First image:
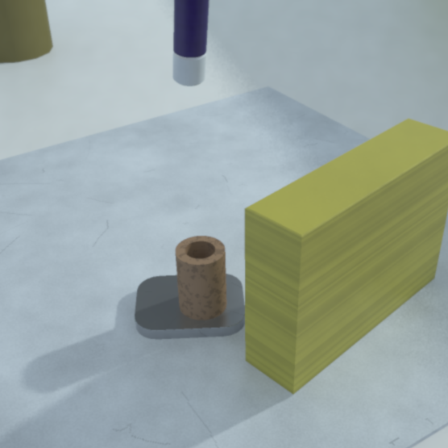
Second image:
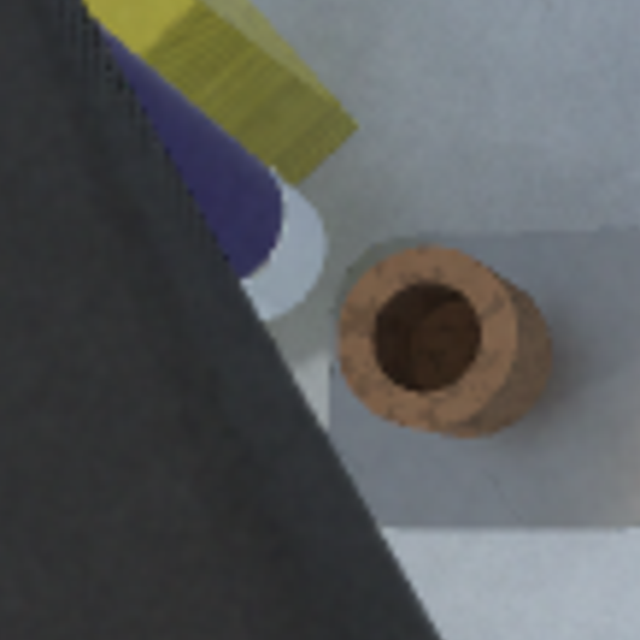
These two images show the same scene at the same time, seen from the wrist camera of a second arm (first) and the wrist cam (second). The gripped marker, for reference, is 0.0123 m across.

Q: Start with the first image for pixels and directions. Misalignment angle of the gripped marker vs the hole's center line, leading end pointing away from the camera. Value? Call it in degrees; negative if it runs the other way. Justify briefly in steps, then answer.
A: If it were straight, the gripped marker would be seen about 69° from end-on
It's seen about 62° from end-on
Its tail end leans 69 - 62 = 7° towards the camera, so its leading end points away from the camera
Final answer: +7

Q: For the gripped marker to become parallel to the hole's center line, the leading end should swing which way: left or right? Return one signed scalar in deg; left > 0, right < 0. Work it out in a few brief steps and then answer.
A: Leading end at (188, 79)
20 mm back along its center line: (190, 29)
If it were straight, that would be at (185, 26)
The difference has a component of 4.5 px right
At about 2.78 px/mm, that's 4.5 / 2.78 = 1.6 mm
Its tail end leans asin(1.6 / 20) = 5° that way, so its leading end points left
Final answer: -5

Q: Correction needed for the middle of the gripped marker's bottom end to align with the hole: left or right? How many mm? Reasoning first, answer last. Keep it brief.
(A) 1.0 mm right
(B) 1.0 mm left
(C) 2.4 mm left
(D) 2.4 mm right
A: Leading end at (188, 79), hole at (200, 249)
Gap along the axis ≈ 79.4 mm
Pushed straight in, it lands at (197, 250)
Its miss has a component of 2.3 px left
Scale that way ≈ 2.24 px/mm
Offset = 2.3 / 2.24 = 1.0 mm
Final answer: A

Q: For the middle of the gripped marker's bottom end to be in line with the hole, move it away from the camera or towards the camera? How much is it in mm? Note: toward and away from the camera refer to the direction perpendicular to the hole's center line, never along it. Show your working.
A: The first image: leading end at (188, 79), hole at (200, 249)
The second image: leading end at (262, 255), hole at (425, 337)
Let g be the gap along the axis, d the offset away from the first image's camera, and s the offset to the right in the first image
s ≈ -1.0 mm
In the first image it looks 64.4 mm out along the axis: 0.82 g + 0.58 d = 64.4
In the second image it looks -1.0 mm across the axis (down is positive): 0.92 d + 0.4 s = -1.0
Solving: g = 79.0 mm, d = -0.7 mm
Final answer: 0.7 mm away
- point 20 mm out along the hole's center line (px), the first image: (198, 211)
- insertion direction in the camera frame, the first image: [0.04, 0.83, 0.56]
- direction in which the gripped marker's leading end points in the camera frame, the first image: [-0.05, 0.75, 0.66]
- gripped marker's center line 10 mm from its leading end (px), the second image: (222, 225)
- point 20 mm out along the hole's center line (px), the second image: (392, 323)
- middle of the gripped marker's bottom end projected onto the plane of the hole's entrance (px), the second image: (434, 332)

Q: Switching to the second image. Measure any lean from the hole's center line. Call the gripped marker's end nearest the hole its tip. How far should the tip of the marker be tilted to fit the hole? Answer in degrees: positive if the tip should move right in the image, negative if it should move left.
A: -4°
